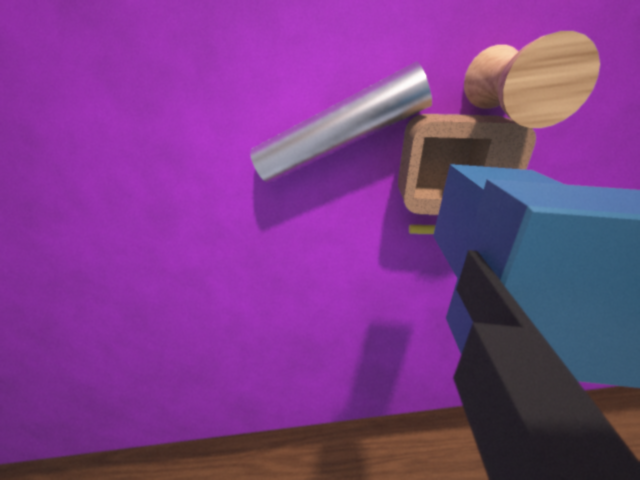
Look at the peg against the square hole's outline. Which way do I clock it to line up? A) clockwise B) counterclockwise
B
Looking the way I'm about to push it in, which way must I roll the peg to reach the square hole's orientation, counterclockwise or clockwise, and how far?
Counterclockwise, 2.0°.
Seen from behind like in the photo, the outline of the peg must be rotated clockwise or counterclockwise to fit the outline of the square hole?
counterclockwise
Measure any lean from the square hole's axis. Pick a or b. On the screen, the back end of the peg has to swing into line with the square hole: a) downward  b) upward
a
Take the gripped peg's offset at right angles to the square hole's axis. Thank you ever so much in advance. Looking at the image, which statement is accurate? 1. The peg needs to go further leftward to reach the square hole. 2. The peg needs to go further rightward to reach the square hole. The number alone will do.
1
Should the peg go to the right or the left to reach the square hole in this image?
The left
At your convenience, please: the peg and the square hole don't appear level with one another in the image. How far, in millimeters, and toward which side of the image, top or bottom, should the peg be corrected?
Toward the top, 3.9 mm
